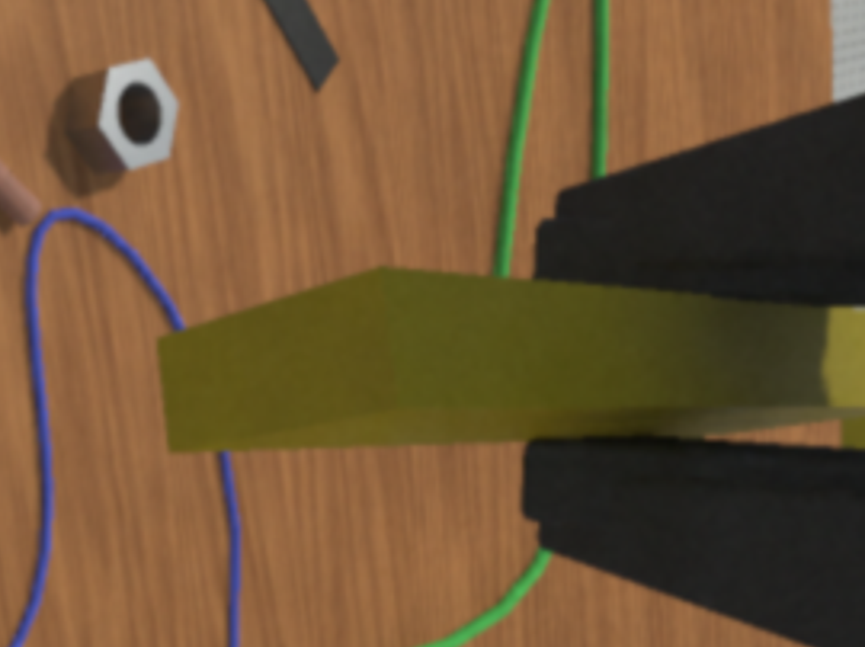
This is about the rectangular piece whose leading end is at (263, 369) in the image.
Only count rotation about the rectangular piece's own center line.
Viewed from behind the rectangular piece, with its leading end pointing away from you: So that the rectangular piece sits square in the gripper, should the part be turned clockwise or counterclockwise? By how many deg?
Counterclockwise, 11.8°
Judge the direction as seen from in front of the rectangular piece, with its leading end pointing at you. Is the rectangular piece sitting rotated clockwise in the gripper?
No
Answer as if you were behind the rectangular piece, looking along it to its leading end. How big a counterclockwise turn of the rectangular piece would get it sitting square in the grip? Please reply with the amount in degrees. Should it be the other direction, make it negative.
+11.8
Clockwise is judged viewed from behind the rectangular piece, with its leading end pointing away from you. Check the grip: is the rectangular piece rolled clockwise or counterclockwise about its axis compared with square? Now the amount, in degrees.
Clockwise, 11.8°
